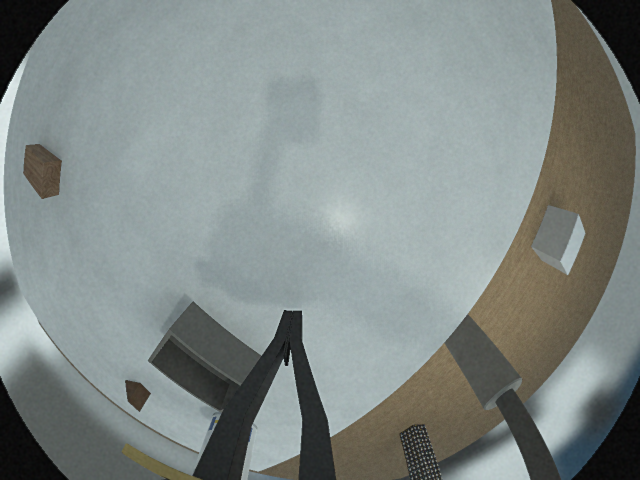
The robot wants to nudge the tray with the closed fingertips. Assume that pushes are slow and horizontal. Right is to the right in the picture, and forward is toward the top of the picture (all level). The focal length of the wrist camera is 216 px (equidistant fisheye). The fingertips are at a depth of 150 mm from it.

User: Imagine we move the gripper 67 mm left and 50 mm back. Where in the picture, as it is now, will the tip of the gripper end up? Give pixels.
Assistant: [224, 353]

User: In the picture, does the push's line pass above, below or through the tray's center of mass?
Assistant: Through it

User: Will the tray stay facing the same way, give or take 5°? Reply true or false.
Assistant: true

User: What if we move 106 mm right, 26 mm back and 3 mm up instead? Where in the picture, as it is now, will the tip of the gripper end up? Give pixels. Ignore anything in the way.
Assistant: [423, 336]

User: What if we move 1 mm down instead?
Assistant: [293, 315]

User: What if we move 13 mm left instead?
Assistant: [275, 315]

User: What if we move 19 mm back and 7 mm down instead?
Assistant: [295, 329]

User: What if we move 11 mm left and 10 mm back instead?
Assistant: [279, 325]

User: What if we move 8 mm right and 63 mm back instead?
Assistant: [307, 369]
